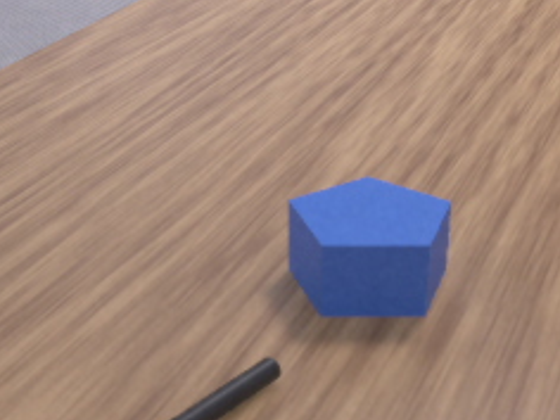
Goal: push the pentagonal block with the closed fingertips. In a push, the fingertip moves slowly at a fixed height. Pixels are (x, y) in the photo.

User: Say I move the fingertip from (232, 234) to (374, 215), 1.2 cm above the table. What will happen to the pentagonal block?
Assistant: It slides, and turns clockwise by about 55° (seen from above).
